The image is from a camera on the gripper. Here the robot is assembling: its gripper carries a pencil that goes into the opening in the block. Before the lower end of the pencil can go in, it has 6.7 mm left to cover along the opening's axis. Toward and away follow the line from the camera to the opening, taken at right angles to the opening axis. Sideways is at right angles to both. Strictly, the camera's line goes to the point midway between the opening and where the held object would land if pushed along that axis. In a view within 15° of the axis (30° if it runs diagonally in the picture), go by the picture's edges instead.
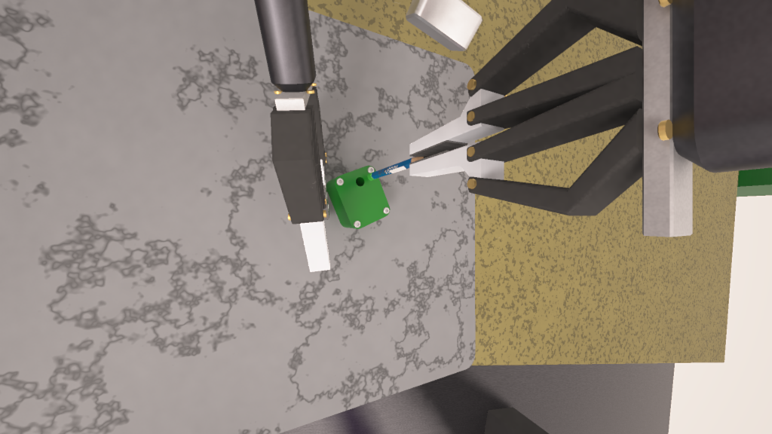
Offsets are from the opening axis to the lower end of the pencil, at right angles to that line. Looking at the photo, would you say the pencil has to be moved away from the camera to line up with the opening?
No
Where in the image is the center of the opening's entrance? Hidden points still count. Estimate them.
[360, 181]
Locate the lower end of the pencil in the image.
[370, 176]
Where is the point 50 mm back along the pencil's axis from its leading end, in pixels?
[395, 168]
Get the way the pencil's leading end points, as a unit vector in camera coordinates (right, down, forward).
[-0.45, 0.00, 0.89]
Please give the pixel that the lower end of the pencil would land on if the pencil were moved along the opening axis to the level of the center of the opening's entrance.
[367, 177]
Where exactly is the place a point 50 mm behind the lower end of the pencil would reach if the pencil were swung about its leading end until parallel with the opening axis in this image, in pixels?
[395, 168]
